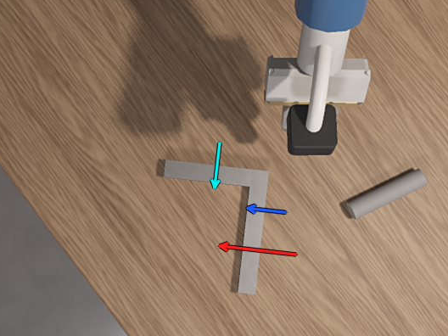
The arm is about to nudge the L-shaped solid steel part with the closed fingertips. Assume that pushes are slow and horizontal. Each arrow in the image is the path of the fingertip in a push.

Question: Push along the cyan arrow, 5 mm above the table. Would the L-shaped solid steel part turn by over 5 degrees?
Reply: Yes.

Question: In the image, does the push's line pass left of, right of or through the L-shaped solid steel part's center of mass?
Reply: Left of it

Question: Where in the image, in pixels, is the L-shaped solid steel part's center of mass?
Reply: [234, 207]

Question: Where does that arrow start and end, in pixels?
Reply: From [219, 143] to [214, 187]
